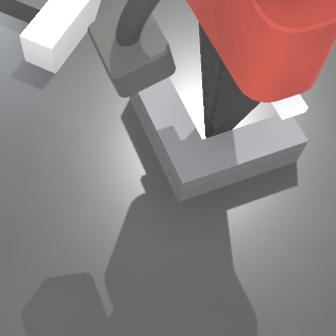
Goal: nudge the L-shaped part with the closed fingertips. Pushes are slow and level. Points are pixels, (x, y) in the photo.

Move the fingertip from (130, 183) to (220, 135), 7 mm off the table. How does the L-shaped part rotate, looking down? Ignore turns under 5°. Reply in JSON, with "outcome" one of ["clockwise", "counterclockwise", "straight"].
{"outcome": "straight"}

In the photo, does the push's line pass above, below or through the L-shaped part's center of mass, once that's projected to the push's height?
Through it

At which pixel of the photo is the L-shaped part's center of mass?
(203, 139)

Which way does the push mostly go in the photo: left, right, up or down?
right
